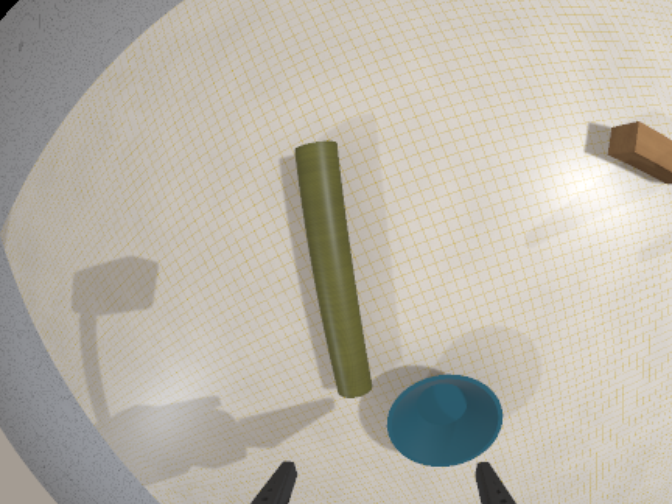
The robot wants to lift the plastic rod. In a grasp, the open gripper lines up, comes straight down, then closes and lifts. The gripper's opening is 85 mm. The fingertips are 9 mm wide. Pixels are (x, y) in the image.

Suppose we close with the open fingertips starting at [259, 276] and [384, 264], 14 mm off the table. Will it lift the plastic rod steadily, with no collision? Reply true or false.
true
